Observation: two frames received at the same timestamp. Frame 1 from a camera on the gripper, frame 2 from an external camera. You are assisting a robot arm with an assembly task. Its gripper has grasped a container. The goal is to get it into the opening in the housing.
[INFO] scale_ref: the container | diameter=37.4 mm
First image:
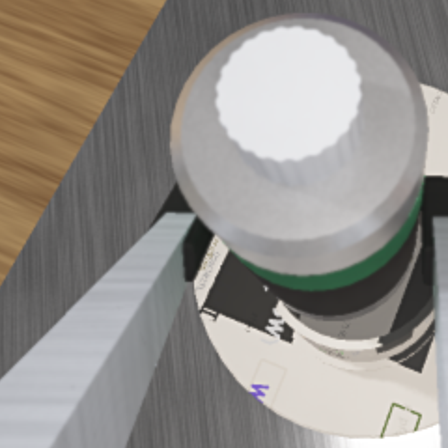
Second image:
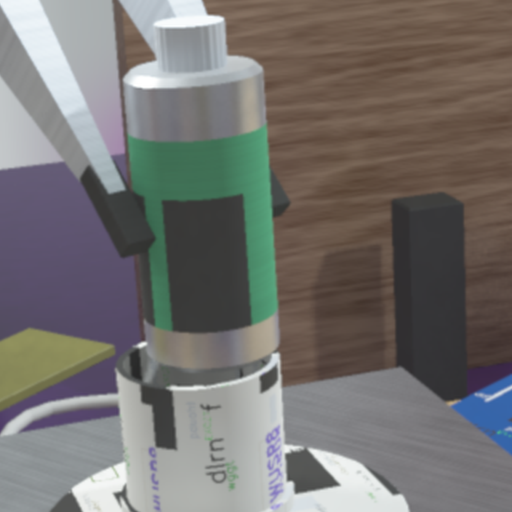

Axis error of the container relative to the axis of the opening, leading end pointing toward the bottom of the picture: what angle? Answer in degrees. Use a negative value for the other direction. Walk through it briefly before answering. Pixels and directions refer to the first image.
Leading end at x=336, y=238
50 mm back along its center line: x=317, y=180
If it were straight, that would be at x=316, y=180
The difference has a component of 0.9 px toward the bottom of the picture
At about 5.49 px/mm, that's 0.9 / 5.49 = 0.2 mm
Its upper end leans asin(0.2 / 50) = 0° that way
Answer: 0
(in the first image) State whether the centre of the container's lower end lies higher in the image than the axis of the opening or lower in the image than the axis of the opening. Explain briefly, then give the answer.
Leading end at x=336, y=238, opening at x=356, y=246
Gap along the axis ≈ 1.4 mm
Pushed straight in, it lands at x=336, y=239
Its miss has a component of 6.4 px toward the top of the picture
Scale that way ≈ 4.28 px/mm
Offset = 6.4 / 4.28 = 1.5 mm
Answer: Higher
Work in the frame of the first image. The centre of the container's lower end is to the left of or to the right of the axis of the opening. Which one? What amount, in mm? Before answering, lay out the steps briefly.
Leading end at x=336, y=238, opening at x=356, y=246
Gap along the axis ≈ 1.4 mm
Pushed straight in, it lands at x=336, y=239
Its miss has a component of 19.8 px to the left
Scale that way ≈ 4.24 px/mm
Offset = 19.8 / 4.24 = 4.7 mm
Answer: 4.7 mm left
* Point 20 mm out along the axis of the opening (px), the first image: x=351, y=227
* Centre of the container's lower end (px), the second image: x=213, y=351
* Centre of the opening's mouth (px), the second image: x=197, y=359
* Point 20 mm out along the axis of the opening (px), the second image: x=192, y=291
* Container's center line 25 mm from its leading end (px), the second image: x=207, y=266
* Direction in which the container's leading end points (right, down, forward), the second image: [0.08, 0.95, 0.29]
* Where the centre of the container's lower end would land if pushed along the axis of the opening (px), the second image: x=213, y=356
